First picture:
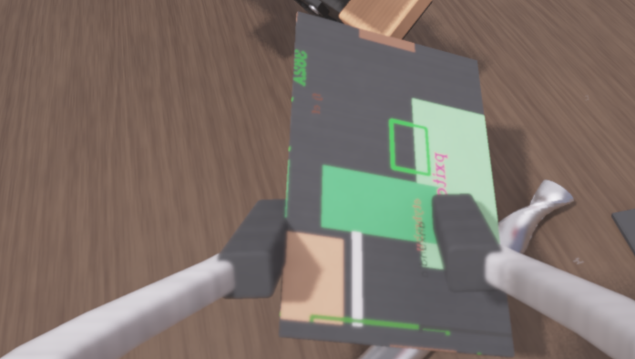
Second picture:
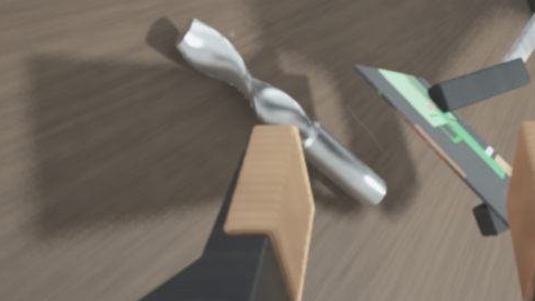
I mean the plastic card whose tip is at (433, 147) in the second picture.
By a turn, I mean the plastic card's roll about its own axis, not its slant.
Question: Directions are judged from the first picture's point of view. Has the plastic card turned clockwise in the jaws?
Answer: yes
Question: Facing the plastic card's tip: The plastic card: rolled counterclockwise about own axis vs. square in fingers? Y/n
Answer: yes
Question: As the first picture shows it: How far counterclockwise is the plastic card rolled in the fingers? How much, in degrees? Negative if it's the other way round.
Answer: -24
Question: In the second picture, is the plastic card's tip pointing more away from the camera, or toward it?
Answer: toward
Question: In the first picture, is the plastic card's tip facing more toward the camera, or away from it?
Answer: away
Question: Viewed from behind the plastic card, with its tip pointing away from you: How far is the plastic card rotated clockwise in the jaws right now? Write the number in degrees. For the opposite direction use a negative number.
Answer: 24
